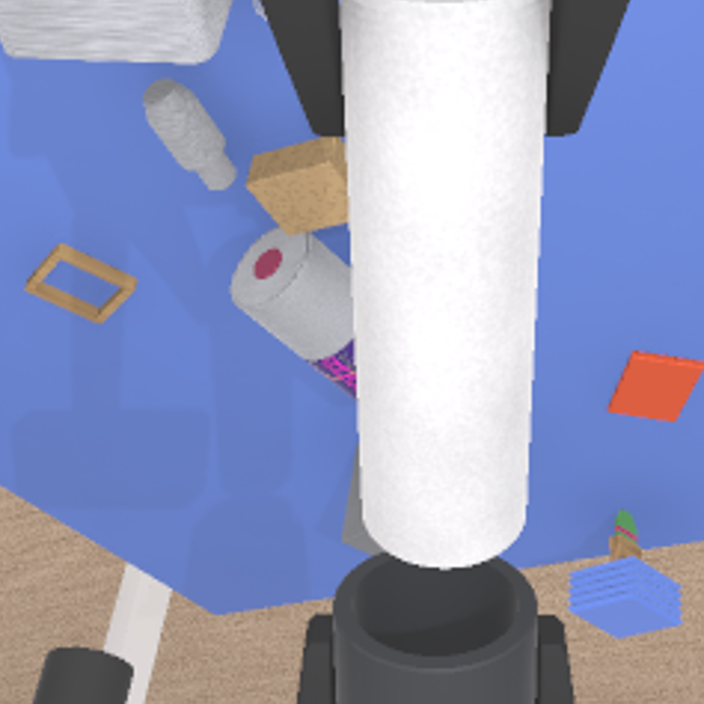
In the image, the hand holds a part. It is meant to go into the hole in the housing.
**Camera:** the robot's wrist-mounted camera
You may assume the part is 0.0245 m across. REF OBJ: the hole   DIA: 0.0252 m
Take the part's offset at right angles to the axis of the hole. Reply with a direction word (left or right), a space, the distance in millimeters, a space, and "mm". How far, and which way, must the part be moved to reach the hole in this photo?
left 1.4 mm
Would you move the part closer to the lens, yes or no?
Yes
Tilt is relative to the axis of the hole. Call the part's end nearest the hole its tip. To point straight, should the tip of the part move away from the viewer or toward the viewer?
toward
